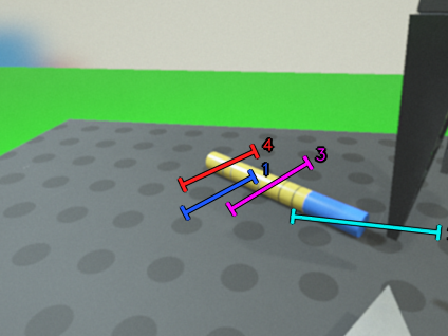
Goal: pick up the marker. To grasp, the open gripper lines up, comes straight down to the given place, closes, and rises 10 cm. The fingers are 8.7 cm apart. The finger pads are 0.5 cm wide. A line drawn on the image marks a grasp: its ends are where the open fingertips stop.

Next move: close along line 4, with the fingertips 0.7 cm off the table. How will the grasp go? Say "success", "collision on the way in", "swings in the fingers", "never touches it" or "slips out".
success
